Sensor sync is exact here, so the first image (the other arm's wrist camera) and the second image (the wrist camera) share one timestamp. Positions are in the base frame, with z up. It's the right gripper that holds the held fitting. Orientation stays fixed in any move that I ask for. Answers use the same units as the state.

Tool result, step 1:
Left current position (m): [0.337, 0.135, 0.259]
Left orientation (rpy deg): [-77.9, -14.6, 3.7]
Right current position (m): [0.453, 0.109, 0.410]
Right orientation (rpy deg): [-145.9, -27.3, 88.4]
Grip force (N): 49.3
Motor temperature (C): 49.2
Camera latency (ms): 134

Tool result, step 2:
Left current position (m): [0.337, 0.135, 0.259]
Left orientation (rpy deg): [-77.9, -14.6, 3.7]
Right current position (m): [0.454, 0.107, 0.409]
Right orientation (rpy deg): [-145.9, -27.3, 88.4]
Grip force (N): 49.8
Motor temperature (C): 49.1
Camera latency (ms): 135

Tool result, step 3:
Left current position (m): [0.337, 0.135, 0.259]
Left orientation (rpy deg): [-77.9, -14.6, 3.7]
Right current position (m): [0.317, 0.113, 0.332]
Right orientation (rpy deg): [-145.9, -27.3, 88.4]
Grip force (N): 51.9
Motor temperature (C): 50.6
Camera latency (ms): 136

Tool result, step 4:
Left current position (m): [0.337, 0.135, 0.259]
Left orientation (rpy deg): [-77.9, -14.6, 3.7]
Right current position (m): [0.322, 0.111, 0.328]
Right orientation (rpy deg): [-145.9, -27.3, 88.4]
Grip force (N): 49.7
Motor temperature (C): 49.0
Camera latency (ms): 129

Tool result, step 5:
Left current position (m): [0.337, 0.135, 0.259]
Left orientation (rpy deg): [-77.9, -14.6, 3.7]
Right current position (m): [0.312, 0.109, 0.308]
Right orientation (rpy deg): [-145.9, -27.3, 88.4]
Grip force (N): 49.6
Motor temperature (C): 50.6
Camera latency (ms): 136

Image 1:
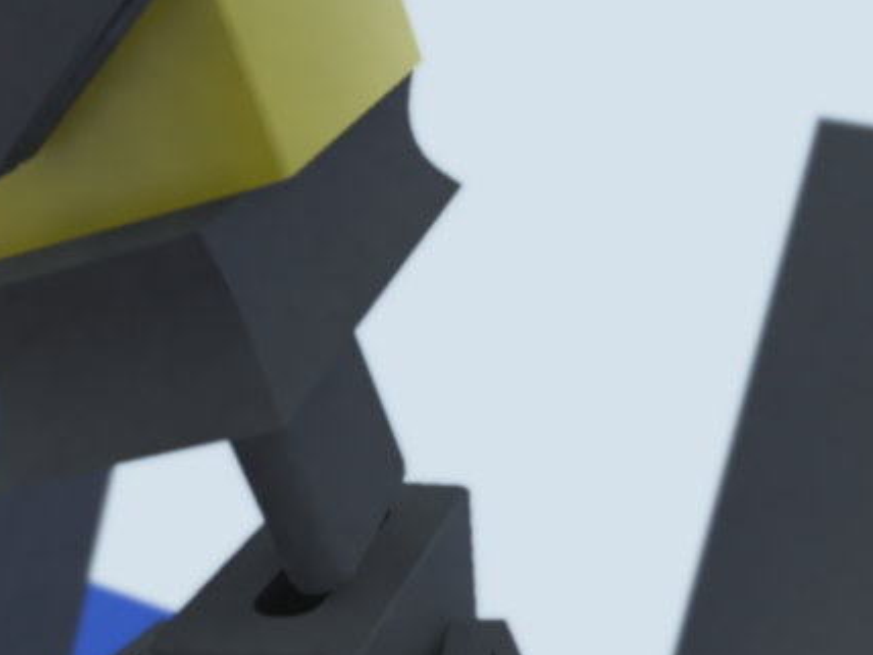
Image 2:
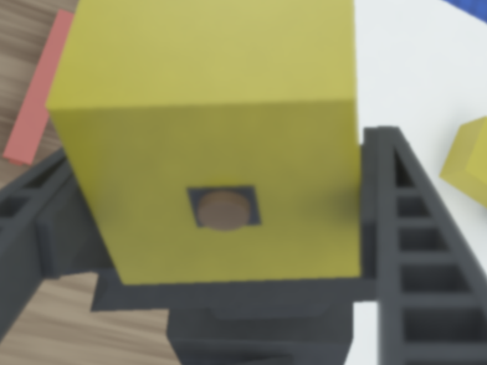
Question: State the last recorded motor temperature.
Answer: 50.6 C
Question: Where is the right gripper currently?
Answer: [0.312, 0.109, 0.308]
